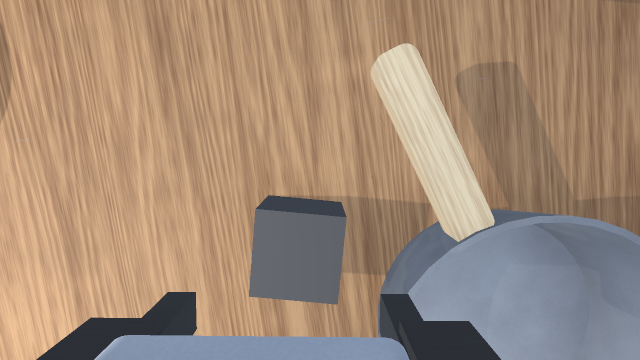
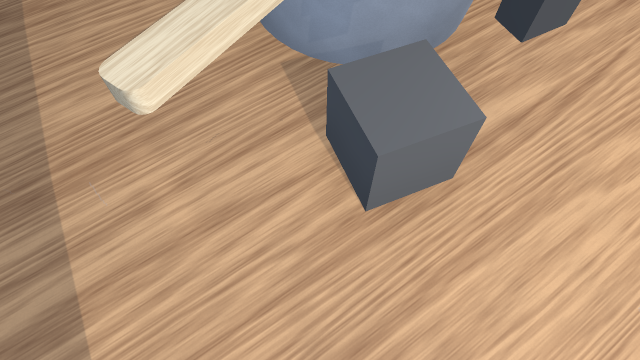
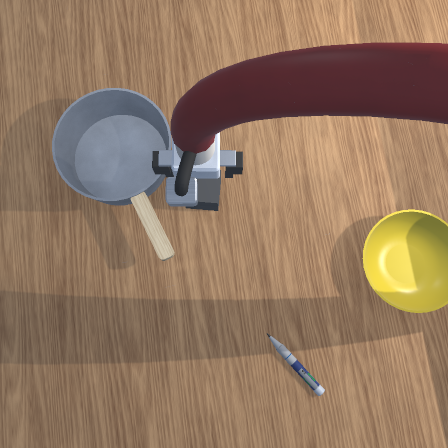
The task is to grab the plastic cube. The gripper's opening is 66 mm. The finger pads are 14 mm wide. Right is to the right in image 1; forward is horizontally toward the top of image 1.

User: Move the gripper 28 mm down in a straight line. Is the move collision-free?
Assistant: Yes.
